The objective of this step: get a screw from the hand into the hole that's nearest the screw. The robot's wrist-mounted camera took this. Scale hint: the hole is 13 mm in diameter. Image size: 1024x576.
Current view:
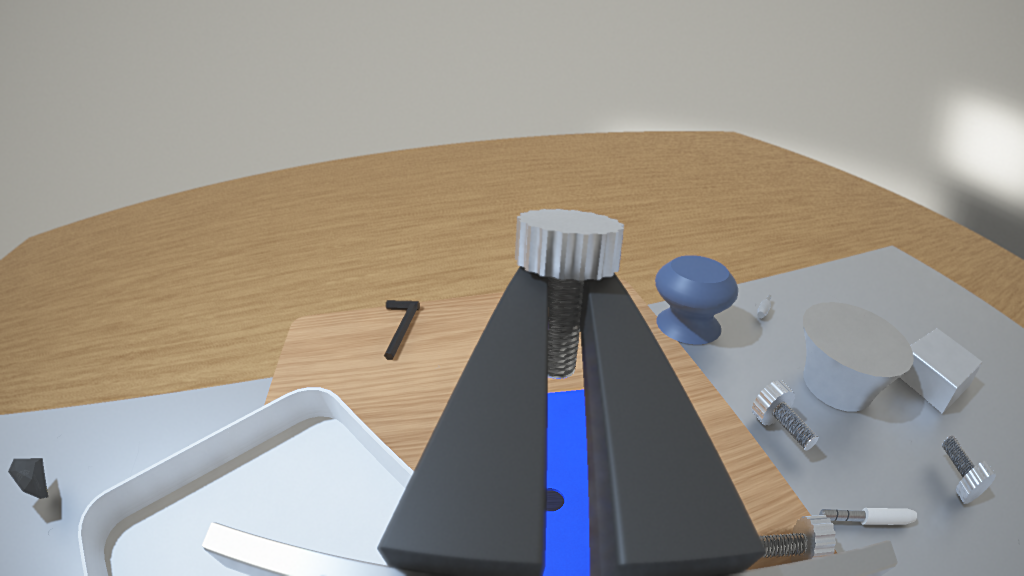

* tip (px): (556, 369)
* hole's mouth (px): (549, 499)
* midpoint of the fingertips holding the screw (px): (563, 285)
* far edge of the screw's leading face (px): (556, 359)
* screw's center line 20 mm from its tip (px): (562, 309)
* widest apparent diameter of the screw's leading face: 38 px
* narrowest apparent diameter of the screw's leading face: 19 px
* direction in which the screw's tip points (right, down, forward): [-0.05, 0.93, 0.37]
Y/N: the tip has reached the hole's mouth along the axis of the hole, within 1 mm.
no
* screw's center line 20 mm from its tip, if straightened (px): (558, 314)
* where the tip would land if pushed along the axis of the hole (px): (548, 517)
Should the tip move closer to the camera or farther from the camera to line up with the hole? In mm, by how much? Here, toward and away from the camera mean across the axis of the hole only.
9.4 mm farther
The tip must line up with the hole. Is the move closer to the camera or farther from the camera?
farther
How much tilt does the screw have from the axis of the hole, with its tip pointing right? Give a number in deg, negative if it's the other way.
-3.4
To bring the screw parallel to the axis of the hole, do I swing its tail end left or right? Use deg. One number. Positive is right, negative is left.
-3.4
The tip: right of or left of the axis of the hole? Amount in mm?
0.2 mm left
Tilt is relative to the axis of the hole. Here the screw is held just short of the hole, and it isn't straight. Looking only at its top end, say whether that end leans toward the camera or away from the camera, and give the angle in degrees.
Away from the camera, 8.4°
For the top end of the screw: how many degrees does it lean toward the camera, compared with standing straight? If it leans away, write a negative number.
-8.4°
